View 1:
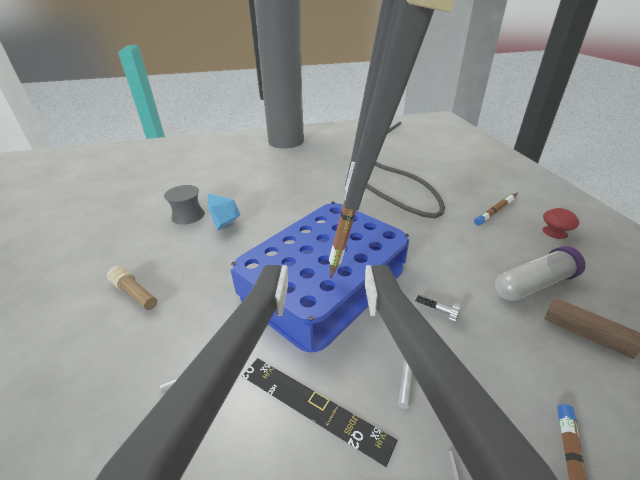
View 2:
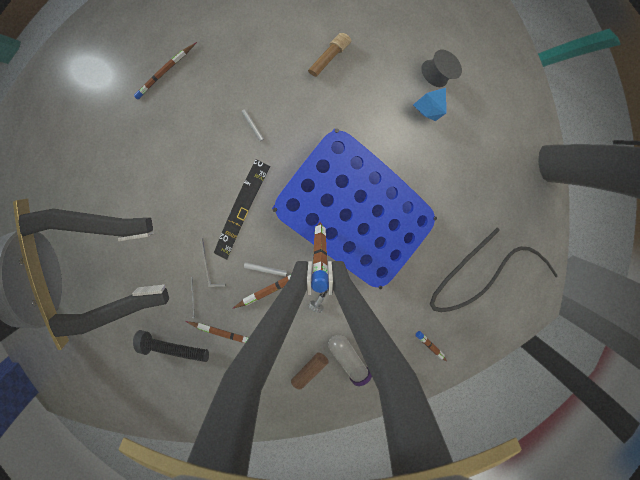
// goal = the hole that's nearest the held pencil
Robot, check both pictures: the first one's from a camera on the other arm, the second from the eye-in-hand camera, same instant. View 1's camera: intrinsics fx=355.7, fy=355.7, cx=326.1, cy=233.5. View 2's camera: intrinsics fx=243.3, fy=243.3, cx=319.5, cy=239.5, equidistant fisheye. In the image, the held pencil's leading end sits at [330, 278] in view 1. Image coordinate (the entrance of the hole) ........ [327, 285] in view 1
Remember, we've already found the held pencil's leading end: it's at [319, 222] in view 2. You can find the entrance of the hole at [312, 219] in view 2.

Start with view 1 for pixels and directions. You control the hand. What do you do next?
Swing the held pencil's back end 11° left and 5° to the far side, pivoting on its leading end. Move the held pencil 2.8 mm left and 7.1 mm to the near side. Then guide it straight in.
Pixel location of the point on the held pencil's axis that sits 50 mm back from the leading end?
[342, 235]
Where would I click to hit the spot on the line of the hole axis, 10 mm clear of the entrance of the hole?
[327, 276]
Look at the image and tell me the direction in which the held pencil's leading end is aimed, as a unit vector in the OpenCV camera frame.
[-0.17, 0.74, 0.65]
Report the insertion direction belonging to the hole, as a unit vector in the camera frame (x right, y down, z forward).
[0.01, 0.81, 0.59]
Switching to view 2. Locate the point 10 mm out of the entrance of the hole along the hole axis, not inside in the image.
[313, 221]
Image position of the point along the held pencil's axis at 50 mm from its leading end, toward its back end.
[319, 244]
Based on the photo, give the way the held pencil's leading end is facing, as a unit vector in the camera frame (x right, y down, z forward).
[0.00, -0.41, 0.91]
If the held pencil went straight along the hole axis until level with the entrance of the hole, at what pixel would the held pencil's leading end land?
[319, 221]
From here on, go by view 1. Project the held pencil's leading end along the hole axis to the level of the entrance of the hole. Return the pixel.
[330, 279]
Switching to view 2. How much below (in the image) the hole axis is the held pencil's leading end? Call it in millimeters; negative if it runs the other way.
2.3
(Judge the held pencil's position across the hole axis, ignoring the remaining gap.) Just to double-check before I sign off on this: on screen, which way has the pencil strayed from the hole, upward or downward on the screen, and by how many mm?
Downward, 2.3 mm
